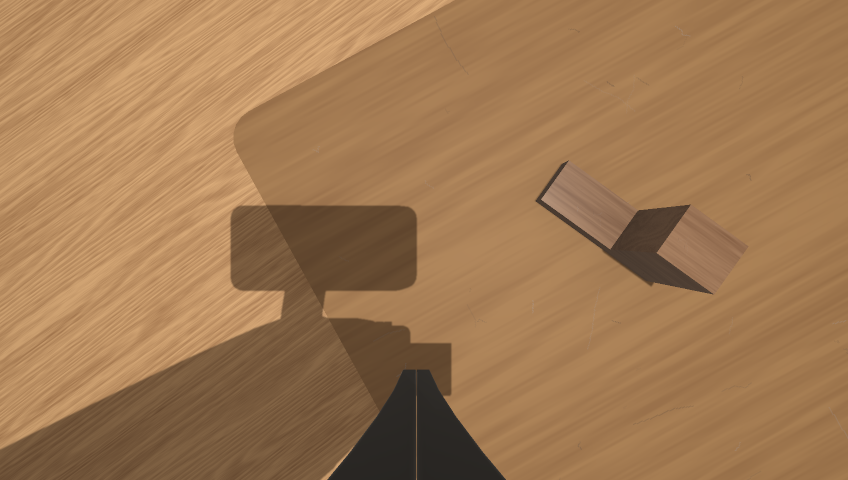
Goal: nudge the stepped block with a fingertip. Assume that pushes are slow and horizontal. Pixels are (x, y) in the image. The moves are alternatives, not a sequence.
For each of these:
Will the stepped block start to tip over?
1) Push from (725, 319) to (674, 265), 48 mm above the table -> No.
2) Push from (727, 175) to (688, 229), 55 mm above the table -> Yes.
